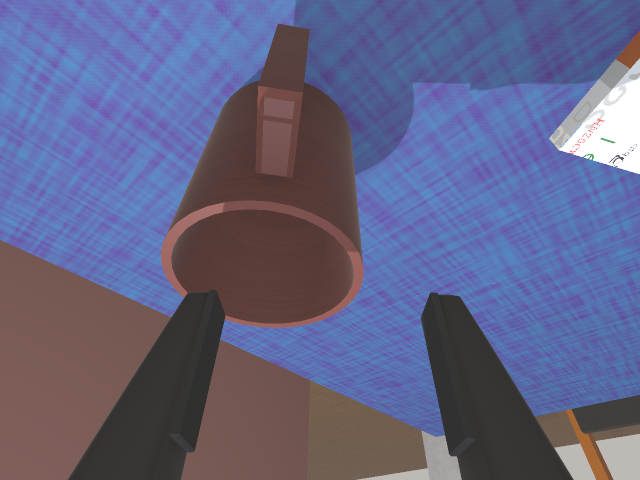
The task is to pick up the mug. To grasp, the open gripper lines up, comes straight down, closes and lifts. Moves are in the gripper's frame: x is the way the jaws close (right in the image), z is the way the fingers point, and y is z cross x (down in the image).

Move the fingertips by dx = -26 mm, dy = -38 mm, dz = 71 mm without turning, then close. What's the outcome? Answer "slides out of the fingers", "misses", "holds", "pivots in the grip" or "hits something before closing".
holds
